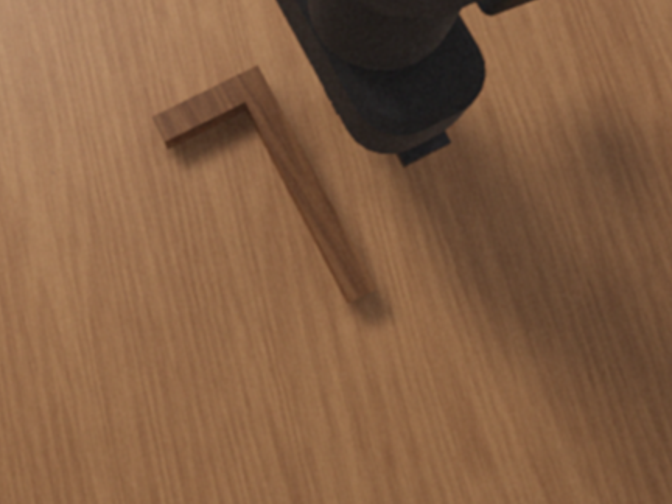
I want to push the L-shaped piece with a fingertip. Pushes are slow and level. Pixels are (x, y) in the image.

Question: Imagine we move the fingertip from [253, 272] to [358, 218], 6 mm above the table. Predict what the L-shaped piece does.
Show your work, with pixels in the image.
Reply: In the image, it goes mostly right.
The center of mass is at [274, 164].
The push's line passes below the center of mass.
Pushing right, below the center of mass, turns it counterclockwise.
Answer: It slides, and turns counterclockwise by about 25° (seen from above).
